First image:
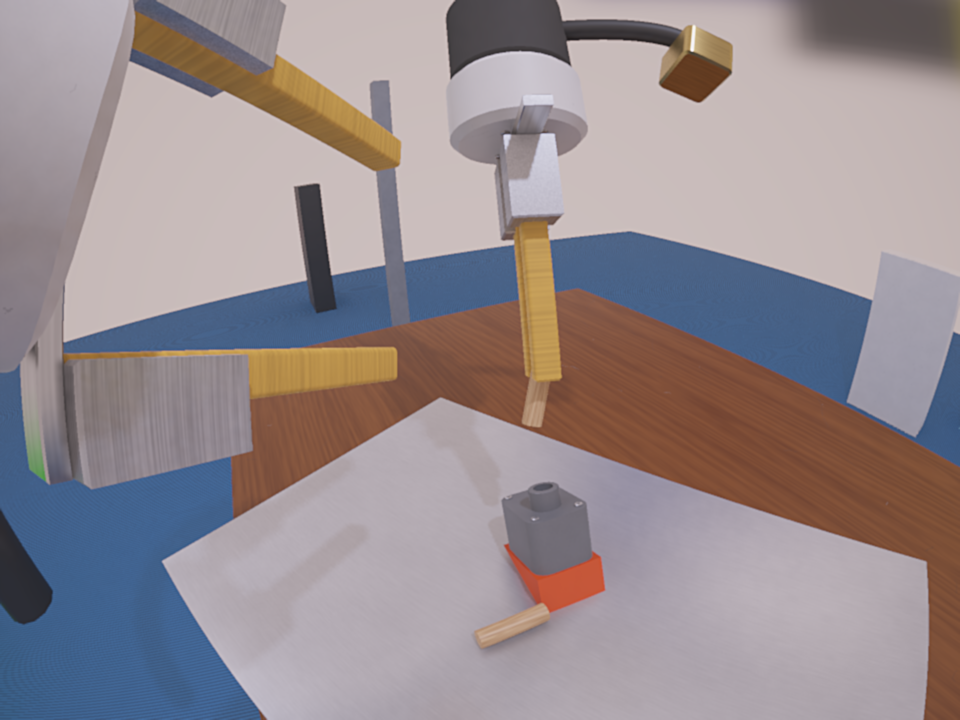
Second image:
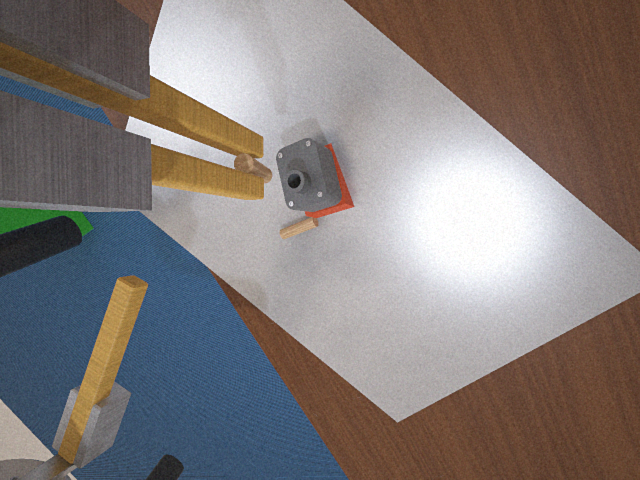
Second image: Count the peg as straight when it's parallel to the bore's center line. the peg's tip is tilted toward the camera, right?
no
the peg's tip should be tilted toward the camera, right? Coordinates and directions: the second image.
yes
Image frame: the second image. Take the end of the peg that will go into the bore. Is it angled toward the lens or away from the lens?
Away from the lens
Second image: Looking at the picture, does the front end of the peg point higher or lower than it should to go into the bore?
lower
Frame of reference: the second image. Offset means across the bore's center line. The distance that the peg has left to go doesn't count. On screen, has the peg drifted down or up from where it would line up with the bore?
Down
